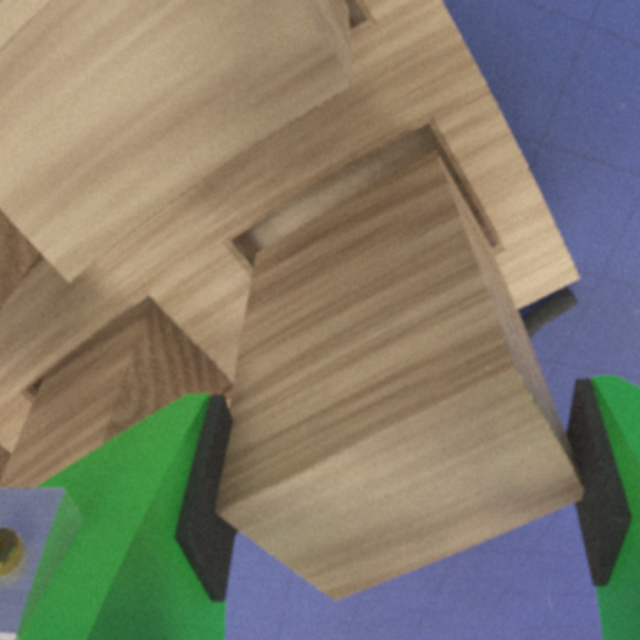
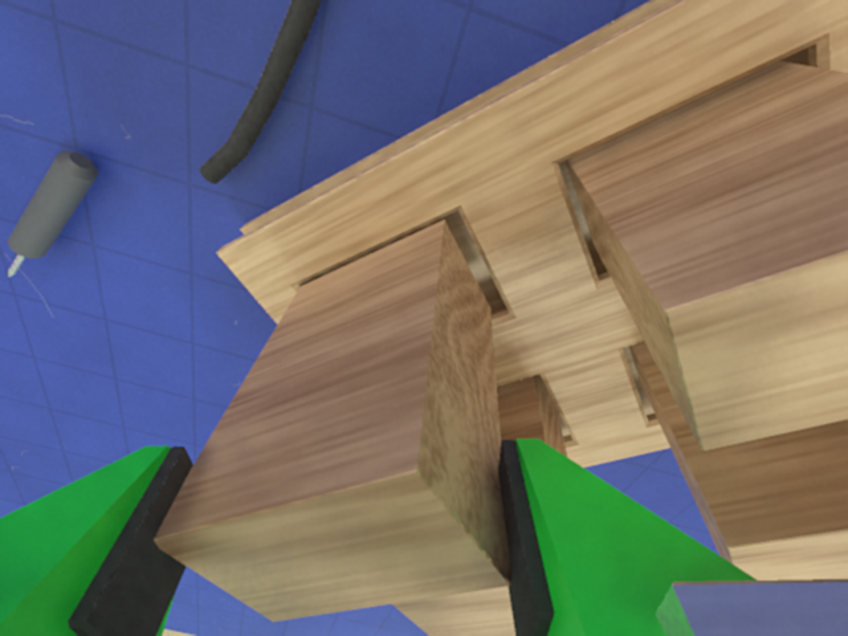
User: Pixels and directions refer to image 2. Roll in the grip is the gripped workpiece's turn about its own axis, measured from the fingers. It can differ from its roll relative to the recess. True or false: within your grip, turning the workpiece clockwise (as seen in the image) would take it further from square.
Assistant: False

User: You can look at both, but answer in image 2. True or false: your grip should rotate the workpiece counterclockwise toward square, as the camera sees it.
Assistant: False

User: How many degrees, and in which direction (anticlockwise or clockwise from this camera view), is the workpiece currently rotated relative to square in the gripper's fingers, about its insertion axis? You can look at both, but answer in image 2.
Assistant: 27°, anticlockwise

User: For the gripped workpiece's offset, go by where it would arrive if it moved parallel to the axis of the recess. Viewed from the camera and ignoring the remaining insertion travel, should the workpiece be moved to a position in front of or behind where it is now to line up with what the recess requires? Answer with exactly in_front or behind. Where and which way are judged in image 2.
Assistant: behind

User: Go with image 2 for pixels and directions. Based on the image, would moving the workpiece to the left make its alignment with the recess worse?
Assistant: Yes
